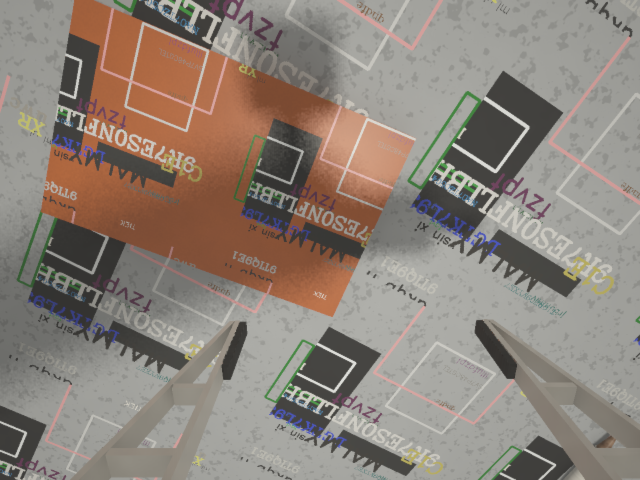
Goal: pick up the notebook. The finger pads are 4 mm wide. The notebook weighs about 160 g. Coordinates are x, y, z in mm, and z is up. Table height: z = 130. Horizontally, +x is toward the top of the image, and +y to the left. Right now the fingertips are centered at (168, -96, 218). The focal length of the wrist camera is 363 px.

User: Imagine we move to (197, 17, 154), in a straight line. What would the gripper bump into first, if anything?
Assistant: Nothing

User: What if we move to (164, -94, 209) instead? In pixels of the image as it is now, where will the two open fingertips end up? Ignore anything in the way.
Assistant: (247, 321) and (456, 320)

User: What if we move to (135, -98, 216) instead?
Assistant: (260, 409) and (464, 408)
